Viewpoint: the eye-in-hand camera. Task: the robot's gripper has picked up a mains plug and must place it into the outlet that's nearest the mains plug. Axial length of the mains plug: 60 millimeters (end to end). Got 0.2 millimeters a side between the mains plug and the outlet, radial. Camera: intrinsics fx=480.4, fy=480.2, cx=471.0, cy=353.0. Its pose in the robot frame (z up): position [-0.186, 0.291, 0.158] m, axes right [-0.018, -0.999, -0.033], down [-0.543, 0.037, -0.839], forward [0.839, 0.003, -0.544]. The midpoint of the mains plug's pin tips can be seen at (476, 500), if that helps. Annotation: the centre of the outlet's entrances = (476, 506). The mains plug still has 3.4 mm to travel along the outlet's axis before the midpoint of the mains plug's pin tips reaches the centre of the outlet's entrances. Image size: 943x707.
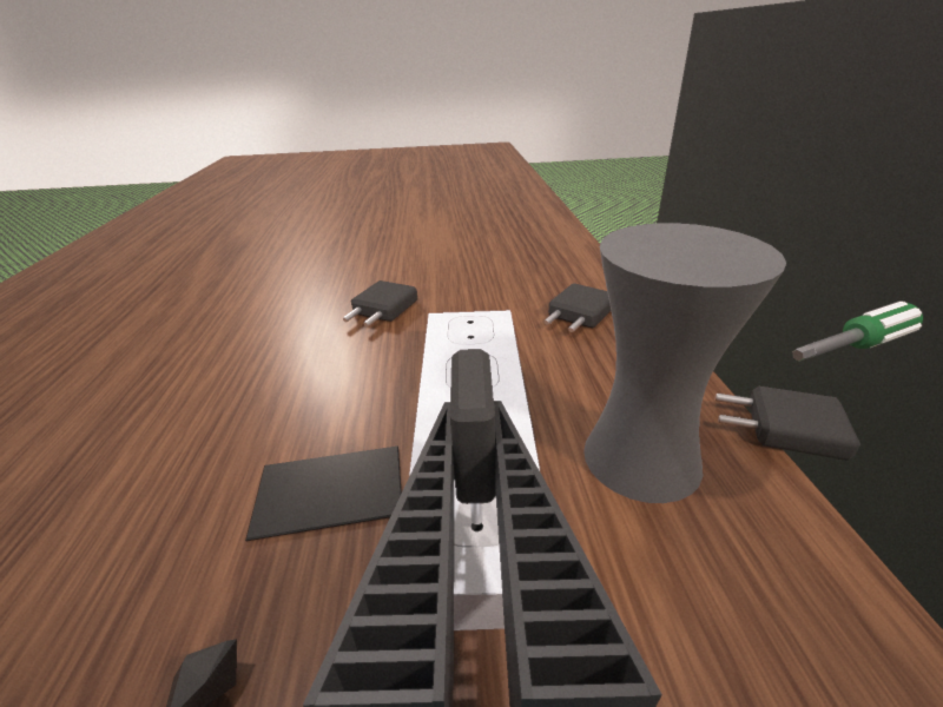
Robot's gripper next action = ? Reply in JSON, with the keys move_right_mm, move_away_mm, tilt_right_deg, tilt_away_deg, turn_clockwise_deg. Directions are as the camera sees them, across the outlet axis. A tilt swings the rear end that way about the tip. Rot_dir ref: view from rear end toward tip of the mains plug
{"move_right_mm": 0.0, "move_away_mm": -0.2, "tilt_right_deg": 0, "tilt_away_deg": 0, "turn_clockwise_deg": 0}
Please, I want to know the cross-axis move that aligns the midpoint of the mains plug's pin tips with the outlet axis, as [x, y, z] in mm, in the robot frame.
[-0.2, 0.0, 0.0]
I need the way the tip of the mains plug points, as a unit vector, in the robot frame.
[0.00, 0.00, -1.00]
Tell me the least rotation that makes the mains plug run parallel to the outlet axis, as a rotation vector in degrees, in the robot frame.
[0, 0, 0]
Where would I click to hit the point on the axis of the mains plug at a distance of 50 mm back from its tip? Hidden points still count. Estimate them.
(472, 399)
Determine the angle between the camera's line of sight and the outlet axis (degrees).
39 degrees
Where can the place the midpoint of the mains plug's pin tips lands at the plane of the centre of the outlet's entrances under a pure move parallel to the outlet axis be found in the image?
(476, 505)
